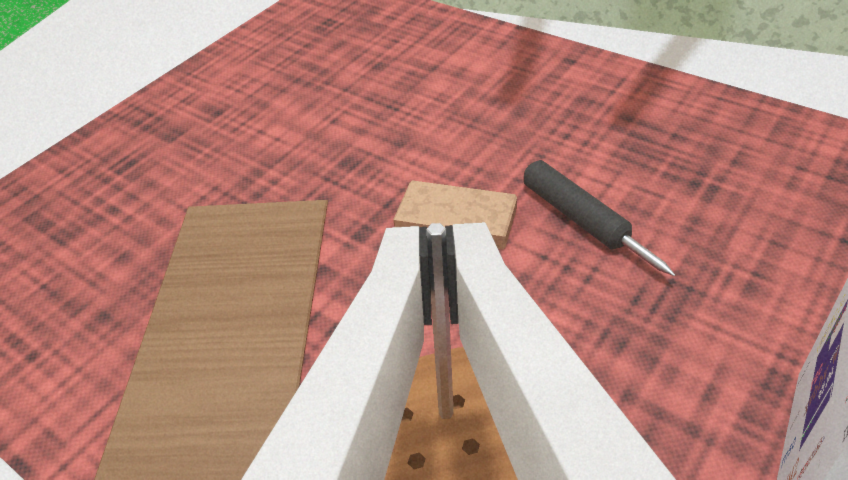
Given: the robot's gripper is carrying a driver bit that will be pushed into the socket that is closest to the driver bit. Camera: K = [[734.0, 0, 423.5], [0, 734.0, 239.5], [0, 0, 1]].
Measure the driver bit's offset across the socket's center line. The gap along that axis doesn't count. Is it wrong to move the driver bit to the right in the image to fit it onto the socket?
No
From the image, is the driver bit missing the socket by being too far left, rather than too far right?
Yes
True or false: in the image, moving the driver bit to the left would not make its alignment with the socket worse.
False
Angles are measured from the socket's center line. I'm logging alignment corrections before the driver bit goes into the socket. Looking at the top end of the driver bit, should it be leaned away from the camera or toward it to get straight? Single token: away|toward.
toward
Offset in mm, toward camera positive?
3.6 mm
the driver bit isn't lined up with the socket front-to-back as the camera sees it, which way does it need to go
back, away from the camera
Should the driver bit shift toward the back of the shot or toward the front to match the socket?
Toward the back
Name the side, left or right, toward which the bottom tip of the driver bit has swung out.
left
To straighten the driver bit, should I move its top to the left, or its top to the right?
Top to the left
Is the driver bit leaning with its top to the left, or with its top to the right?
Top to the right
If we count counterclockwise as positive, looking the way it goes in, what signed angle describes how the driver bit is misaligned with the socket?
-12.0°
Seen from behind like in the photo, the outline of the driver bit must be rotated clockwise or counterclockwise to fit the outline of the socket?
counterclockwise
